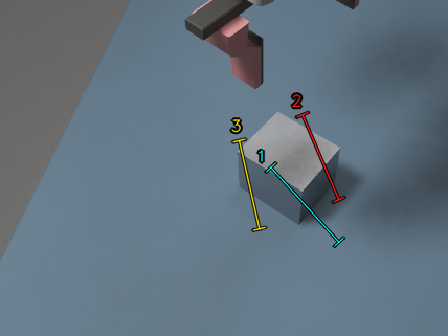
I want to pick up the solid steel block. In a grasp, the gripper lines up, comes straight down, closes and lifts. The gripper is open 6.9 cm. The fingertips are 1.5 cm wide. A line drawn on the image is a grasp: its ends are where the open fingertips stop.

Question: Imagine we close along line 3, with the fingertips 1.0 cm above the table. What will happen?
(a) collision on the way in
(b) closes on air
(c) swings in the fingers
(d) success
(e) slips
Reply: e
